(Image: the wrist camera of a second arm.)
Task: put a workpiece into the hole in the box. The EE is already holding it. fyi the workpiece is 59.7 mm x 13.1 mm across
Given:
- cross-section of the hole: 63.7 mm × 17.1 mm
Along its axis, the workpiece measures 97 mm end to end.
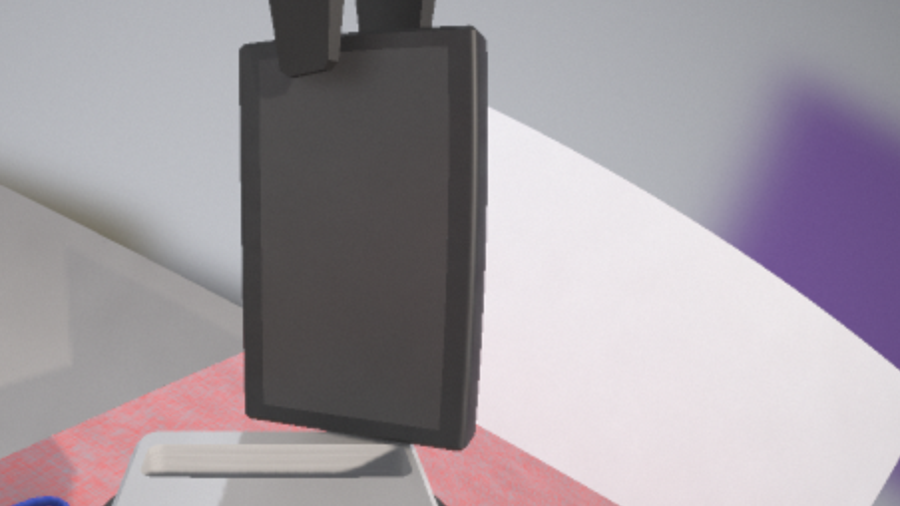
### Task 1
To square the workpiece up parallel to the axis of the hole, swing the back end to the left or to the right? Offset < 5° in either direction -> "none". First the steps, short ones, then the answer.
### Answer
Leading end at [356, 428]
50 mm back along its center line: [359, 229]
If it were straight, that would be at [364, 231]
The difference has a component of 3.7 px to the left
At about 4.24 px/mm, that's 3.7 / 4.24 = 0.9 mm
Its back end leans asin(0.9 / 50) = 1° that way, so its leading end points to the right
So: none
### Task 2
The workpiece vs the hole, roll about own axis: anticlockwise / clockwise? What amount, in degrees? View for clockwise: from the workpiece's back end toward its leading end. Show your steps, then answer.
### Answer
Across its leading end, its midline runs from [258, 412] to [465, 444]
Matched to the hole, that would run from [243, 429] to [465, 426]
So it's rolled about 28° clockwise
So: Clockwise, 28°
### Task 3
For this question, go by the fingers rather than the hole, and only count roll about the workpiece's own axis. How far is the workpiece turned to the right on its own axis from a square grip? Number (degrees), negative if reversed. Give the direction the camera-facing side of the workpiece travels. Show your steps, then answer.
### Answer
Across its leading end, its midline runs from [258, 412] to [465, 444]
Square in the fingers, that would run from [292, 401] to [436, 461]
So it's rolled about 29° to the right
So: 29
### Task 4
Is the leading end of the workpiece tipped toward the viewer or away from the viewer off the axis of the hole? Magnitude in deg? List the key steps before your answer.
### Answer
If it were straight, the workpiece would be seen about 65° from end-on
It's seen about 71° from end-on
Its back end leans 71 - 65 = 6° away from the viewer, so its leading end points toward the viewer
So: Toward, 6°
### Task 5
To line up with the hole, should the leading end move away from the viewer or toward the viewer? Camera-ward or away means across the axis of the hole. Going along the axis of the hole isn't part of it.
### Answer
Toward
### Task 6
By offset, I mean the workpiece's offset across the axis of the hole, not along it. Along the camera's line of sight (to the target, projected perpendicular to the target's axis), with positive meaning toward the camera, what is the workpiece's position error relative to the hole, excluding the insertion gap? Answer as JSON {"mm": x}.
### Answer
{"mm": -14.7}
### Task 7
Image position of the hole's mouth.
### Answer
[276, 460]
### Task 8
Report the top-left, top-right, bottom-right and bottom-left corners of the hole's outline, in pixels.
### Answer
[149, 443], [403, 443], [415, 476], [137, 477]
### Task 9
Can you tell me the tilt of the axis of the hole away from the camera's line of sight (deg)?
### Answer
62°
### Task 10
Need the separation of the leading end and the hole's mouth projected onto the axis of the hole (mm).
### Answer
2.2 mm
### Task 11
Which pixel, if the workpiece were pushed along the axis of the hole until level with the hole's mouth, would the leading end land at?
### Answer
[356, 435]
